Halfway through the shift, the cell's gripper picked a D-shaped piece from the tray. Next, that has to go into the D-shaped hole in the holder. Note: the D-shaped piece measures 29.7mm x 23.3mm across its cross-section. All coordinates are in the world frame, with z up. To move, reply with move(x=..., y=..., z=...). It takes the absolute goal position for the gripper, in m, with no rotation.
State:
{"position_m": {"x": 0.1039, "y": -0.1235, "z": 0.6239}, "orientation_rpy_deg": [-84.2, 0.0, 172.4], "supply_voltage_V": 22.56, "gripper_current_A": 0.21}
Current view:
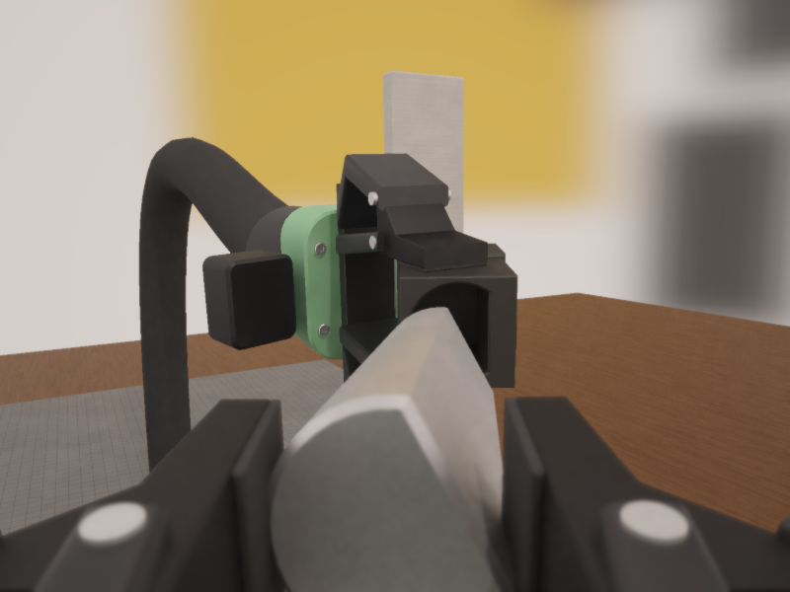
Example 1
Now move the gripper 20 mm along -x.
move(x=0.0839, y=-0.1235, z=0.6239)
